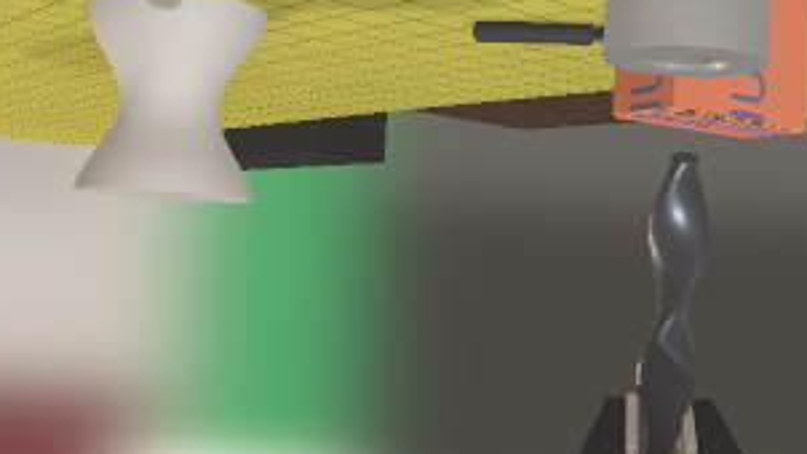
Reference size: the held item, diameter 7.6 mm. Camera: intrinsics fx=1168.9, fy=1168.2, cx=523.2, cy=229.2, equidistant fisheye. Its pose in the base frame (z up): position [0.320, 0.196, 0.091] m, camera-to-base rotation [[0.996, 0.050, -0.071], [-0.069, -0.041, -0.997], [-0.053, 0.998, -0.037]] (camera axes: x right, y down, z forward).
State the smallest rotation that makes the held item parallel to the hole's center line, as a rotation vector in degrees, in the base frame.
[-17, 1, 0]

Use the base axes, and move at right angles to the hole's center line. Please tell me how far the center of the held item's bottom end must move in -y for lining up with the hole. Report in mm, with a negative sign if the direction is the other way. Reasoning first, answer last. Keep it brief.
Move right ≈ -0.3 mm, along [1.00, 0.06, 0.00]
Move away from the camera ≈ -1.8 mm, along [0.06, -1.00, 0.00]
y: -0.3 × 0.06 + -1.8 × -1.0 = 1.8 mm
Answer: -1.8

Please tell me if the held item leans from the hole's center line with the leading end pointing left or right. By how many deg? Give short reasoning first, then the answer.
Leading end at (684,157)
30 mm back along its center line: (663,393)
If it were straight, that would be at (671,411)
The difference has a component of 8.6 px left
At about 8.21 px/mm, that's 8.6 / 8.21 = 1.0 mm
Its rear end leans asin(1.0 / 30) = 2° that way, so its leading end points right
Answer: 2° right

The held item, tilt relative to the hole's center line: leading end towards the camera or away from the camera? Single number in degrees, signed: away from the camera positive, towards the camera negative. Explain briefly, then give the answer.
If it were straight, the held item would be seen about 84° from end-on
It's seen about 101° from end-on
Its rear end leans 101 - 84 = 17° away from the camera, so its leading end points towards the camera
Answer: -17

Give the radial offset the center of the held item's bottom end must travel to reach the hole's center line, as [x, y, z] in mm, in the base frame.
[-0.4, 1.8, 0.0]

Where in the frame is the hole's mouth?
(685,62)

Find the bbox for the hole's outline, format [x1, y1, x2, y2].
[646, 54, 724, 69]

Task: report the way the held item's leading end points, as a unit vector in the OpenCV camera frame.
[0.05, -0.97, -0.25]

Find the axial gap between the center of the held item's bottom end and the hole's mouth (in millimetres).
11.1

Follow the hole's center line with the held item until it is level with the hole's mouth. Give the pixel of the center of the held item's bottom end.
(687,65)

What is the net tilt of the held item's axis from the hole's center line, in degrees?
17
